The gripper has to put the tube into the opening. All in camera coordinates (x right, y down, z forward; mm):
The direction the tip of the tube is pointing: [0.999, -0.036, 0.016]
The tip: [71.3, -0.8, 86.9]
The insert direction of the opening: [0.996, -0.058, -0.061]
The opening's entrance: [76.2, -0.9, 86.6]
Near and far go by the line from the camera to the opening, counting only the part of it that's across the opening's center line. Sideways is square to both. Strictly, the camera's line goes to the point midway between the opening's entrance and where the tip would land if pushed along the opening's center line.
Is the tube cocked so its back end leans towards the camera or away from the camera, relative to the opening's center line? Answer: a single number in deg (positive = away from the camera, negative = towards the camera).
-4
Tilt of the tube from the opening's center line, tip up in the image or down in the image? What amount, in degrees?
1 degree down
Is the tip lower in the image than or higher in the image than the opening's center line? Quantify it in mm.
0.2 mm higher
